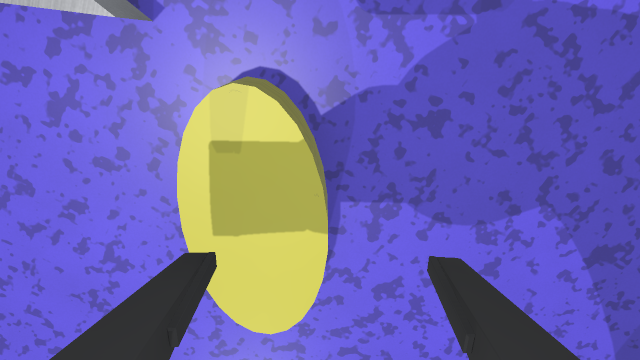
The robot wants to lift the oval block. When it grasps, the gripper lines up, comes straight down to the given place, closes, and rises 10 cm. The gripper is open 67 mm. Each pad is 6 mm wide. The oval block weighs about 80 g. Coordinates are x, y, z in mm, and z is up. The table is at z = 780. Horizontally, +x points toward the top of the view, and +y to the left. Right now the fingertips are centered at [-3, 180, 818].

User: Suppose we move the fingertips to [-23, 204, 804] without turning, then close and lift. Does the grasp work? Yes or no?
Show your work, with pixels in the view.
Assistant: Open fingertips: [168, 283] and [348, 287]
Their height above the table: 24 mm
Way in: clear.
Between the pads: nothing. They close 2 mm short of it.
Answer: No

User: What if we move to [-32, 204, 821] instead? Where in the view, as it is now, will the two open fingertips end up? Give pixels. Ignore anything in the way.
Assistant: [153, 334] and [350, 338]
